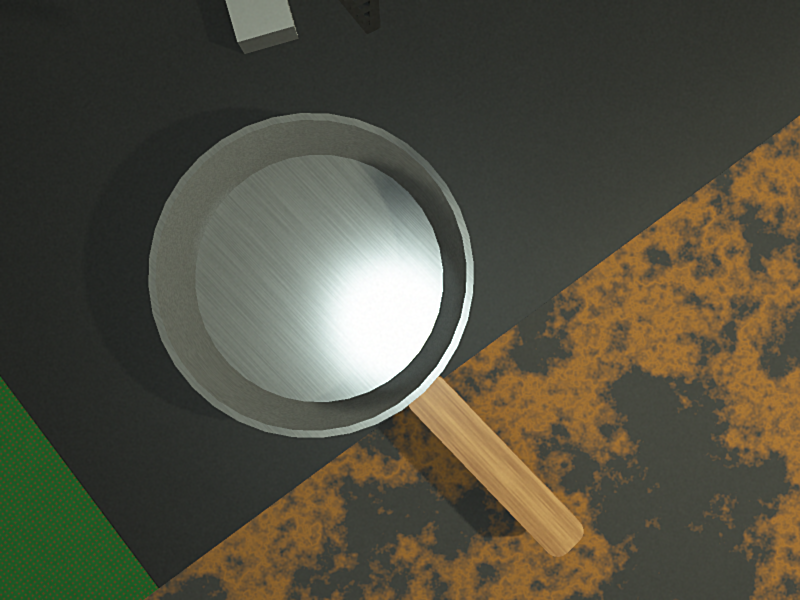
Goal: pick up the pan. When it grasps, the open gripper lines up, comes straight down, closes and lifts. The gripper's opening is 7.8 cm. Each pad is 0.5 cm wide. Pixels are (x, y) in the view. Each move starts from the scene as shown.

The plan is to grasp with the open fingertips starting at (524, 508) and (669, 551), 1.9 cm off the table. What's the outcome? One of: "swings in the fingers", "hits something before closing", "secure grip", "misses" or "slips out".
hits something before closing

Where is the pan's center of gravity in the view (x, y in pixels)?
(328, 288)

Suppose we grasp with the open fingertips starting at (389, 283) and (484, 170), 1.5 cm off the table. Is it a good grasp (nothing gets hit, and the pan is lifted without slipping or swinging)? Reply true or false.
false
